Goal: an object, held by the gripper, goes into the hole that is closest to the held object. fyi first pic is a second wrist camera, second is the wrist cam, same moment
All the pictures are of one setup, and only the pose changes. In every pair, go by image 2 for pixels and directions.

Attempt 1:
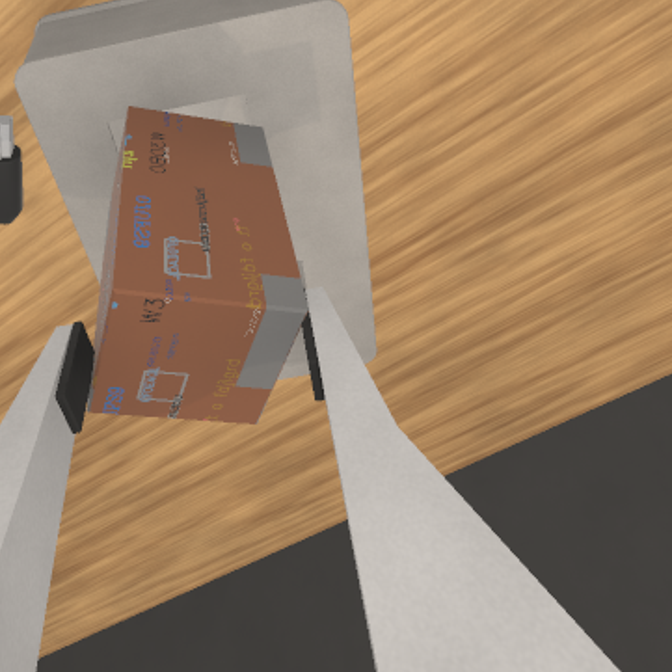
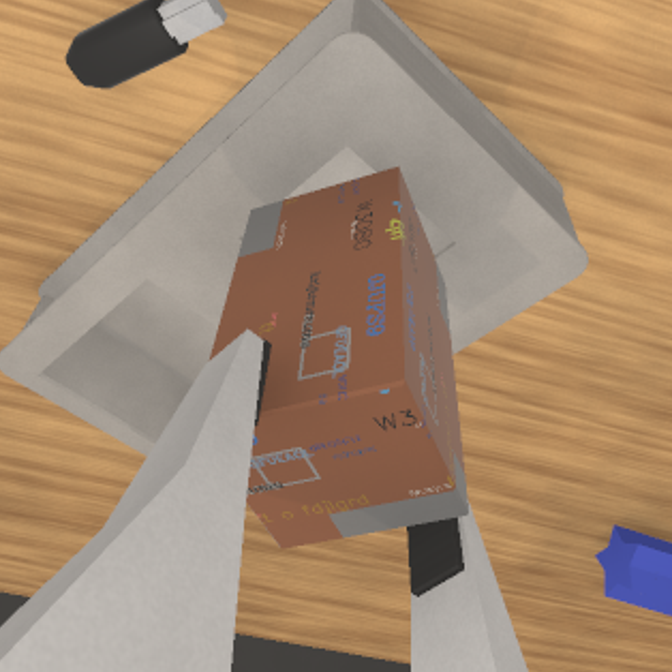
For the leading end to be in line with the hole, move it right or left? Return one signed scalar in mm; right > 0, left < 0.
-1.3
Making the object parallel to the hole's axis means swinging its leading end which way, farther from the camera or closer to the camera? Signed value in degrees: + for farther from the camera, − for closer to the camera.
0
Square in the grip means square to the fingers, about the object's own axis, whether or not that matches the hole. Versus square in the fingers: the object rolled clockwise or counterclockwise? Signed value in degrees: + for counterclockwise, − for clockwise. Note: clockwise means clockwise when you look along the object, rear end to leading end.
-24
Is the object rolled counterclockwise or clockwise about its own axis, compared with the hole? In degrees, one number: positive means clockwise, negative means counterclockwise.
24
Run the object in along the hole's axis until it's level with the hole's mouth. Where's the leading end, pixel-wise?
[352, 228]

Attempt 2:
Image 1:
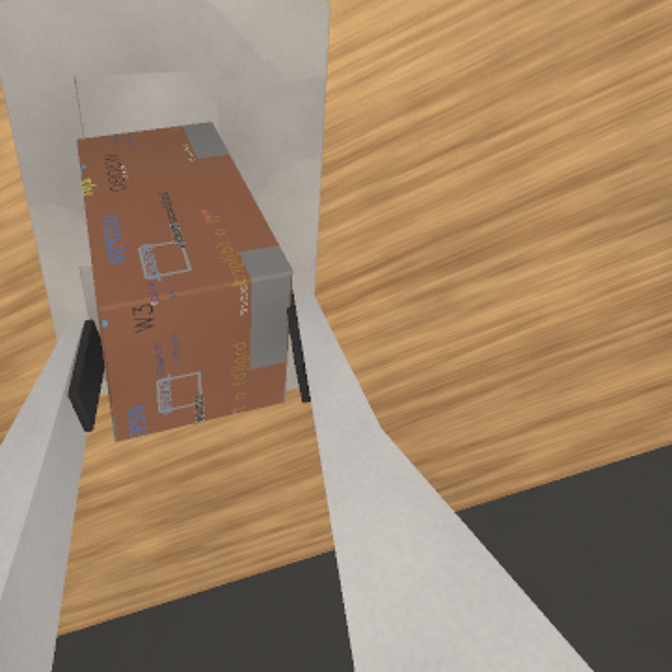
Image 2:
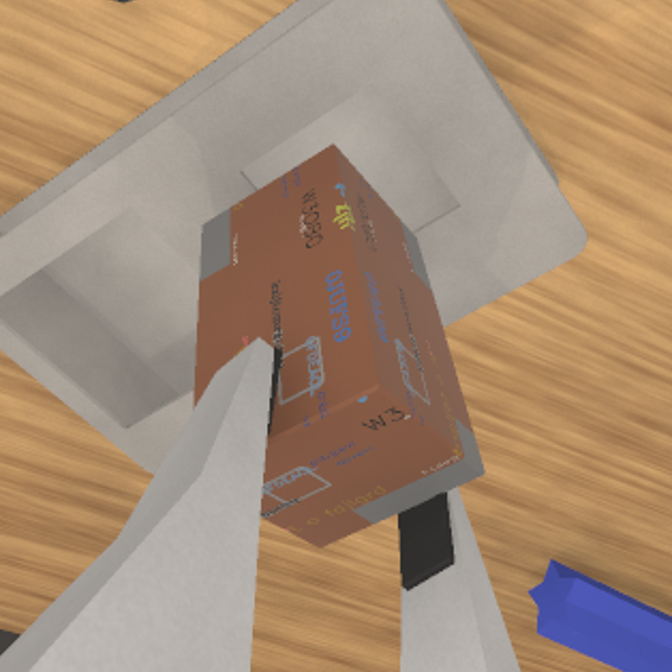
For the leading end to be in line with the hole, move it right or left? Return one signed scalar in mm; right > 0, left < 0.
9.7
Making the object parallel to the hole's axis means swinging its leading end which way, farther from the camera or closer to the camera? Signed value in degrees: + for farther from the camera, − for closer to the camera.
11
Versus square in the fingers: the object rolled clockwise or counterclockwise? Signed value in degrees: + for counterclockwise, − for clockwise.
-11
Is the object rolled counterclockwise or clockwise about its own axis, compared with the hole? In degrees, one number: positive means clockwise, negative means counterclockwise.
1
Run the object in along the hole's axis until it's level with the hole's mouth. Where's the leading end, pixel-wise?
[315, 209]

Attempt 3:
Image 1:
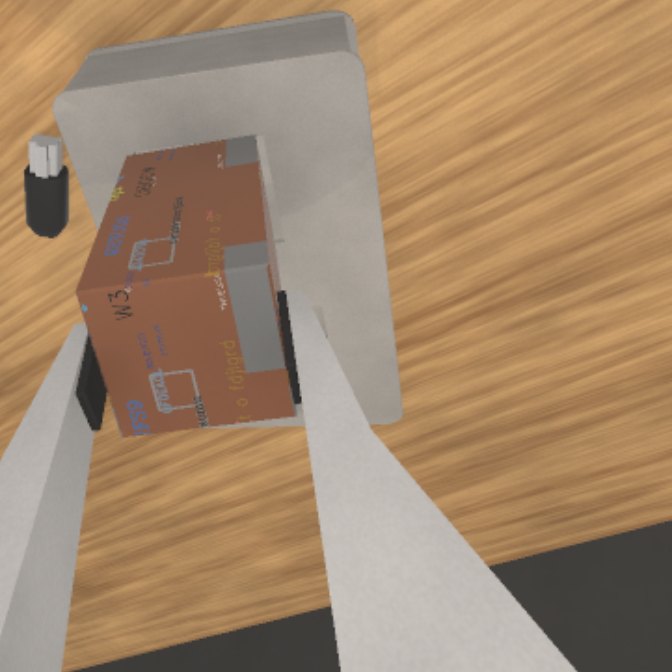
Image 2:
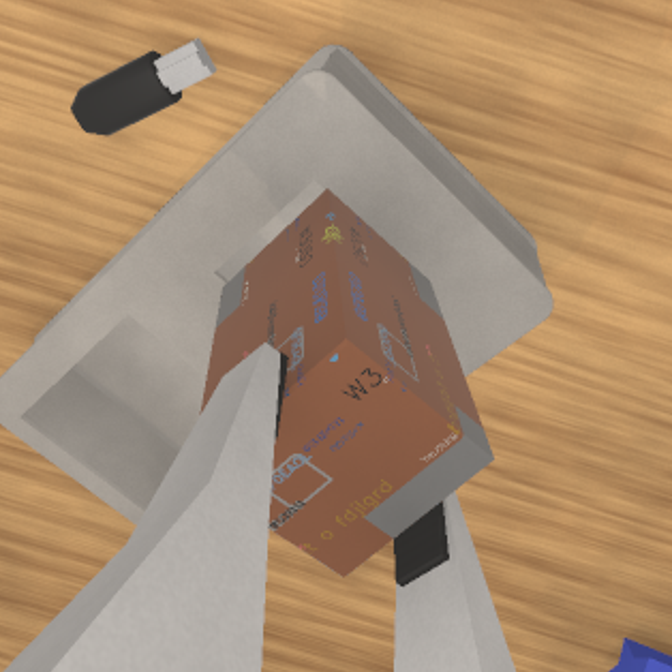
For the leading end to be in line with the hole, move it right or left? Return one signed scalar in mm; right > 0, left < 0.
-3.5
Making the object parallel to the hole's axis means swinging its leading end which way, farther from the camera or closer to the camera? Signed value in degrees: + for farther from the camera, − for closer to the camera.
-3
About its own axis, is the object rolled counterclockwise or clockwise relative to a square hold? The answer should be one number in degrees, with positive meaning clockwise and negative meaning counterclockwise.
0
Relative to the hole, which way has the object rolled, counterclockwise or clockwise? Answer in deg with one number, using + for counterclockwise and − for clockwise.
-1
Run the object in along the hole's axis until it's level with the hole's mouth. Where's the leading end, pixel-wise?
[332, 264]

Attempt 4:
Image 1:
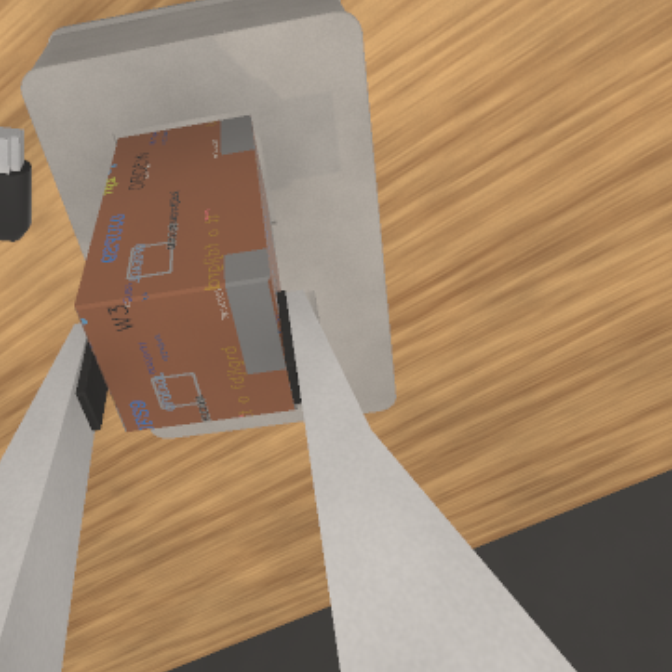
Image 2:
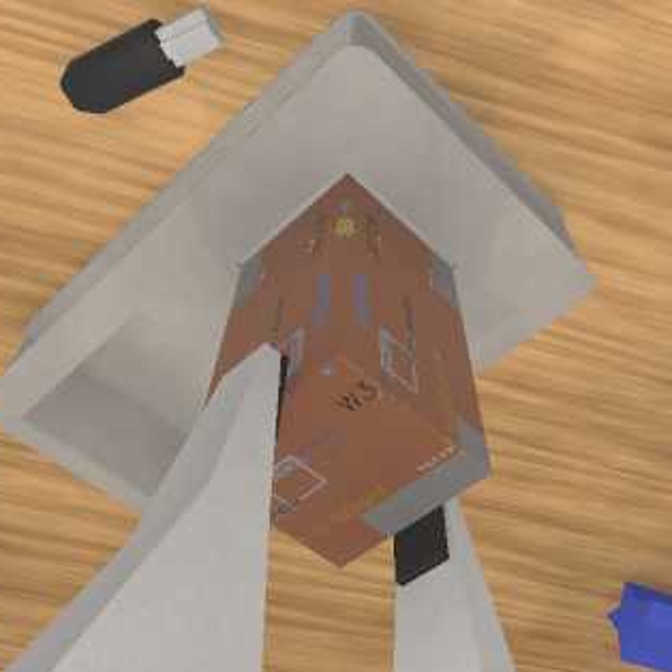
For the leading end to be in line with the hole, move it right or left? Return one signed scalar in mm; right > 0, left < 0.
0.0
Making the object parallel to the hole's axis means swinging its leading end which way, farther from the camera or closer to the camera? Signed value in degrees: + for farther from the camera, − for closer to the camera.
0
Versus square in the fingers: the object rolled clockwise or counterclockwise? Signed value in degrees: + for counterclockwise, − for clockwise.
0
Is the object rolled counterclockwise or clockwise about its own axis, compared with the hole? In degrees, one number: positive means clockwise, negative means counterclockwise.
0
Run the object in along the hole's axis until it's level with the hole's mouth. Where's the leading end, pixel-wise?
[347, 264]

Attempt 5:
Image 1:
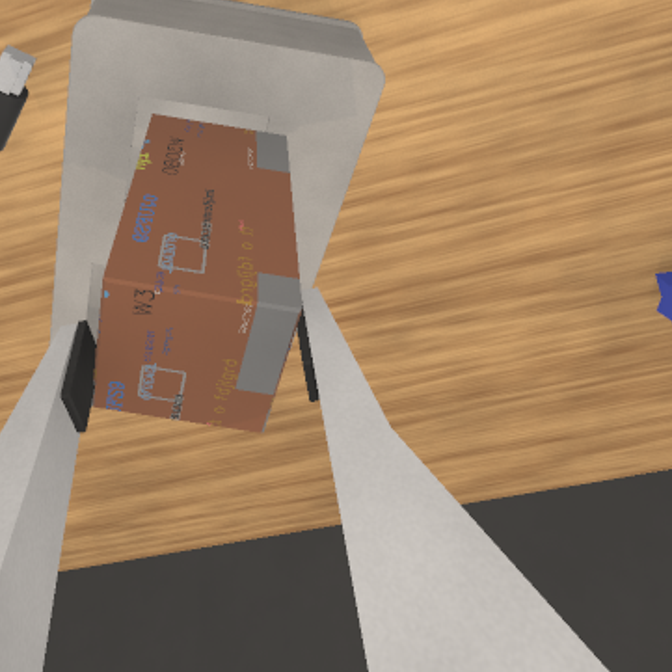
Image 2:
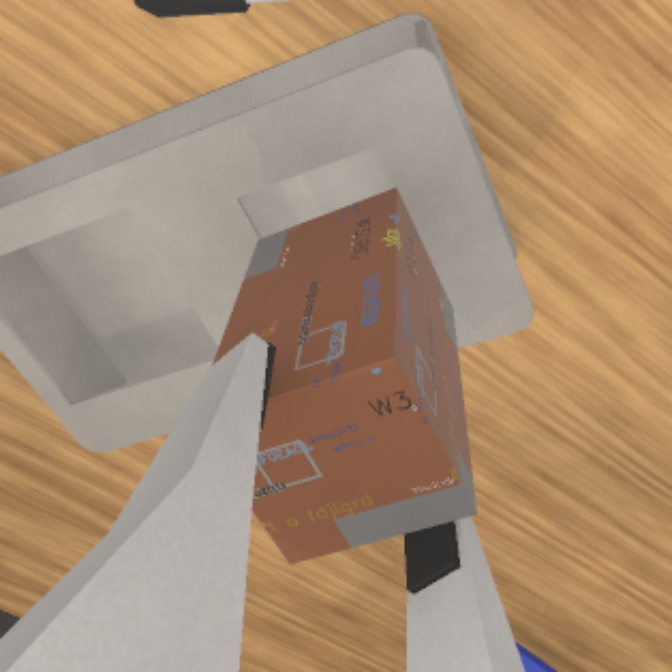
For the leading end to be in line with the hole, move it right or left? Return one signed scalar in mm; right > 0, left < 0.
-7.7
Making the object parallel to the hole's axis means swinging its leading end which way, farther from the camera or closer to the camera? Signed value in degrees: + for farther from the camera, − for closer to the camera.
-3
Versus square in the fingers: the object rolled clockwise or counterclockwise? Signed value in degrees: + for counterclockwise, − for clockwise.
-20
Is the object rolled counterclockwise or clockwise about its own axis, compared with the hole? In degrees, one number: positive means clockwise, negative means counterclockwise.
-1
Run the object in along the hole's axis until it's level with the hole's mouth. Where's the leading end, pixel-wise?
[359, 239]

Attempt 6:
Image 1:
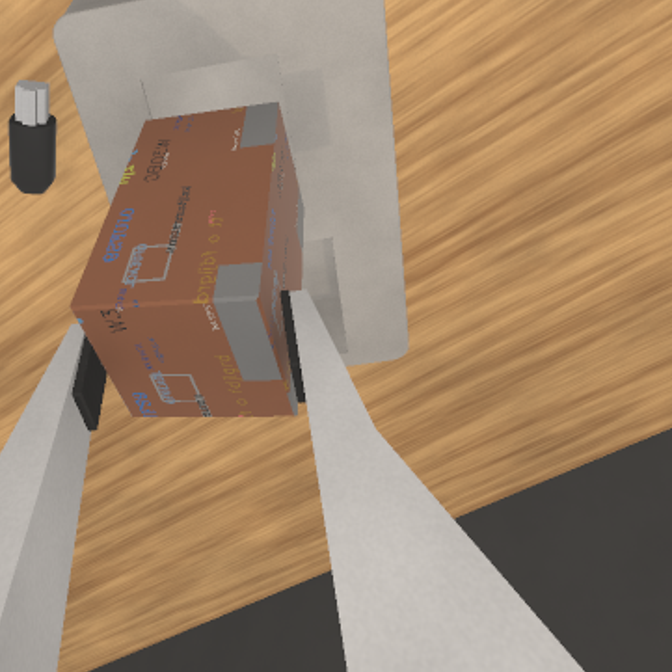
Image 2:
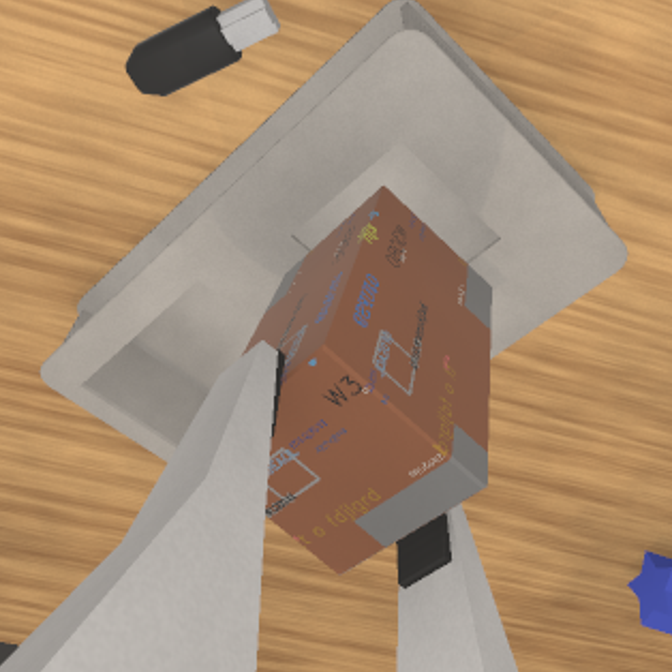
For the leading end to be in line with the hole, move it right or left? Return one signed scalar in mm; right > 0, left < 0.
3.5
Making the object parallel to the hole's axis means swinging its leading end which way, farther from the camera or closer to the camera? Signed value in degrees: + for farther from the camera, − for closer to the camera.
-4
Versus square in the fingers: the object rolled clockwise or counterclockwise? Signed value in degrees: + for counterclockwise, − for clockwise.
4
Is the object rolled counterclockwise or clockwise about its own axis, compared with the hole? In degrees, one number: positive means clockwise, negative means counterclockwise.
-3
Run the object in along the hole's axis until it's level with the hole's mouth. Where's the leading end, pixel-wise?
[385, 248]
